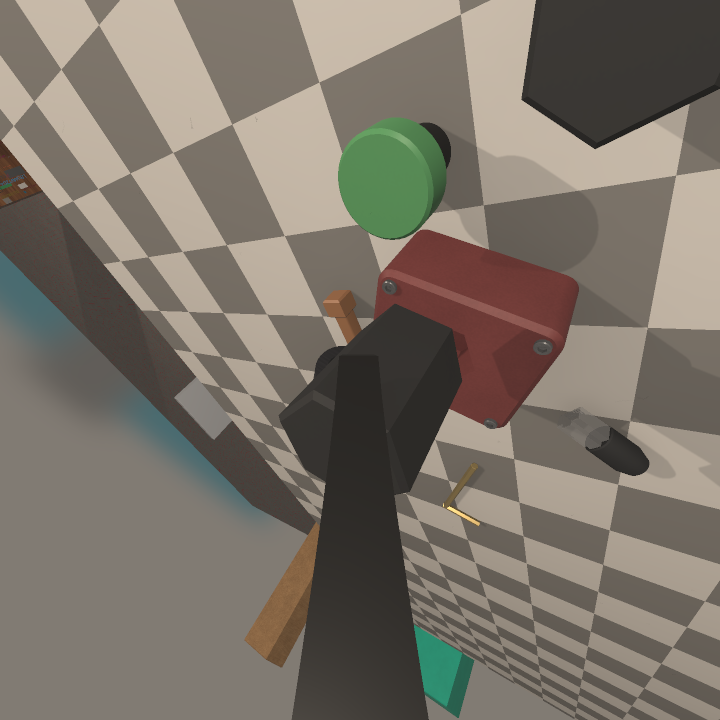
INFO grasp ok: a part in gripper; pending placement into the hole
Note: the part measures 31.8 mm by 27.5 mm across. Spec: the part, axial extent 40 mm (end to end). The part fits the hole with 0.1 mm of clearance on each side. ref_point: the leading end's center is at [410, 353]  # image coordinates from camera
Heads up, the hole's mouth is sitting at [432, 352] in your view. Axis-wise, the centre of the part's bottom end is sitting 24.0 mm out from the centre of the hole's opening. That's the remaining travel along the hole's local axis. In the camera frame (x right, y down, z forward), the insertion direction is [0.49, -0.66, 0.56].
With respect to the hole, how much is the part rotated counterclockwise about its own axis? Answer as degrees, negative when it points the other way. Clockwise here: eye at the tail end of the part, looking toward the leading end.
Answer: -2

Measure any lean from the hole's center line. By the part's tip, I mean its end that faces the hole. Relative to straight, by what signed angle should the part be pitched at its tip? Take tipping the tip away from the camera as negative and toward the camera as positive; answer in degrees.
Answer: +10°

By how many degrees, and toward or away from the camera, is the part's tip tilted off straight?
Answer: 10 degrees, away from the camera.

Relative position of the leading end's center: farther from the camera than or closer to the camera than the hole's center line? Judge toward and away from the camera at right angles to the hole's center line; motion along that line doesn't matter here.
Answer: Closer

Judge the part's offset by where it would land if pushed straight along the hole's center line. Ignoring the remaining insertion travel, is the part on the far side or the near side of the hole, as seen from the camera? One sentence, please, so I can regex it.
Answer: It is on the near side.

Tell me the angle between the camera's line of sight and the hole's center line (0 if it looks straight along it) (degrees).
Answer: 48

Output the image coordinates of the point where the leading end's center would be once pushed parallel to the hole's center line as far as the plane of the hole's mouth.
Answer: [441, 304]
